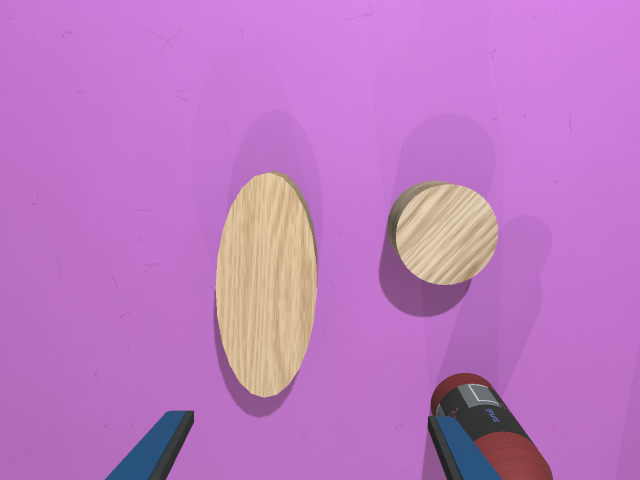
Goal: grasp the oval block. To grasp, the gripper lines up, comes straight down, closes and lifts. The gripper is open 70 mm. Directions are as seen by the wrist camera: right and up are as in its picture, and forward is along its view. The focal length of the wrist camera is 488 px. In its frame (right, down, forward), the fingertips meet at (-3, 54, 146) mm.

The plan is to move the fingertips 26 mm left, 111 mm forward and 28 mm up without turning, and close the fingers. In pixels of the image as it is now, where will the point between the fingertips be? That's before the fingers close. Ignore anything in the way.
(265, 287)

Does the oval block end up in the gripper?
No.
